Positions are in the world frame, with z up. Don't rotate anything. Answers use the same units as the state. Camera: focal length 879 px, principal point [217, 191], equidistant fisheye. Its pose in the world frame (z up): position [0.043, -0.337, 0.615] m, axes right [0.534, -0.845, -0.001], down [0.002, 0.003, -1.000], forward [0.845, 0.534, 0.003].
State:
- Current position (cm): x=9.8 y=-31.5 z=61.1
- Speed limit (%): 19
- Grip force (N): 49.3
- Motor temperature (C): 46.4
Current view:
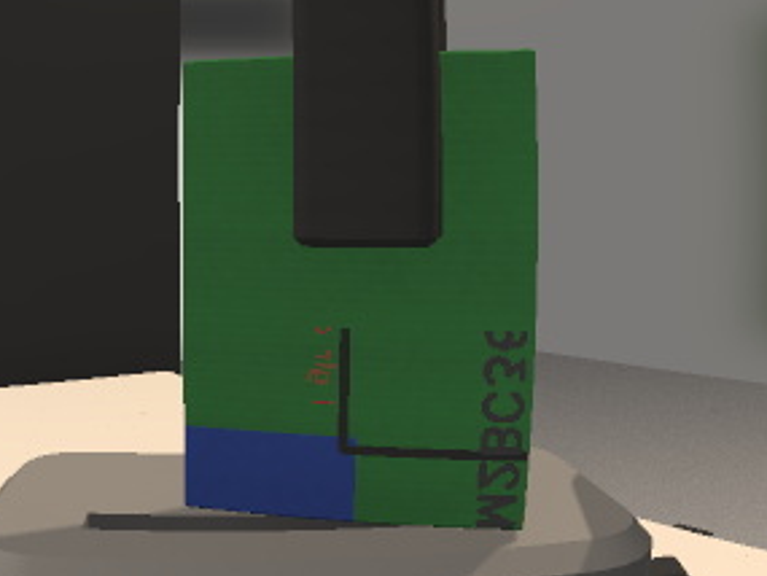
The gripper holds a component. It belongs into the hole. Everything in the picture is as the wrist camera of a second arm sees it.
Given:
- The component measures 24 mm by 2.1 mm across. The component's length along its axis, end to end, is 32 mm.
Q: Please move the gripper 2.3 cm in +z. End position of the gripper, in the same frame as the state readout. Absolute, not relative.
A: x=9.8 y=-31.5 z=63.4

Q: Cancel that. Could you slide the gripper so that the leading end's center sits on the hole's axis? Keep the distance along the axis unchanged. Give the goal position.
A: x=9.5 y=-30.9 z=61.1
